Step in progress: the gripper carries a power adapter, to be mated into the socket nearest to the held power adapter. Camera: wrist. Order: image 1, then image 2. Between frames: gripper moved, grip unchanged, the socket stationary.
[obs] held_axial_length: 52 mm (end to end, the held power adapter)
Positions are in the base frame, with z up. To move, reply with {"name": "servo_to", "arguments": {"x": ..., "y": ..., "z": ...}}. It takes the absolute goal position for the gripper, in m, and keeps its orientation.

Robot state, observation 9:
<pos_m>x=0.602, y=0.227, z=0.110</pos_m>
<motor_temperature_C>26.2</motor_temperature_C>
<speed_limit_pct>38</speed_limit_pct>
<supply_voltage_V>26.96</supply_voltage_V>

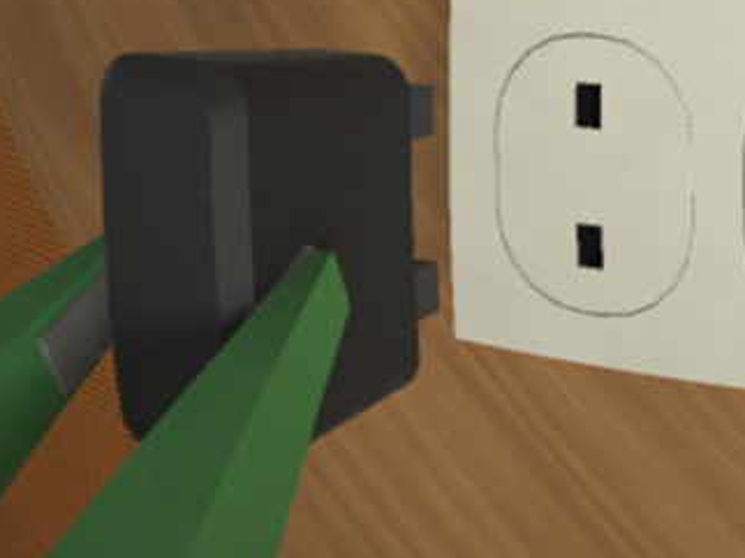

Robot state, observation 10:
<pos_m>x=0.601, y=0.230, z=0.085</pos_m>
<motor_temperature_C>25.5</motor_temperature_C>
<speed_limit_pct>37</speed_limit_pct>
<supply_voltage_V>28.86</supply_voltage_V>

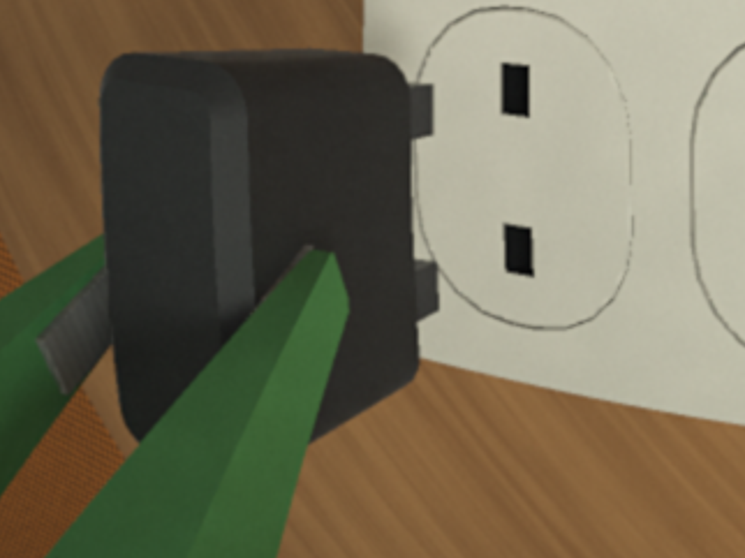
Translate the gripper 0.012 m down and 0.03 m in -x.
{"name": "servo_to", "arguments": {"x": 0.571, "y": 0.230, "z": 0.073}}
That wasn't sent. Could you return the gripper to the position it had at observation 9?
{"name": "servo_to", "arguments": {"x": 0.602, "y": 0.227, "z": 0.110}}
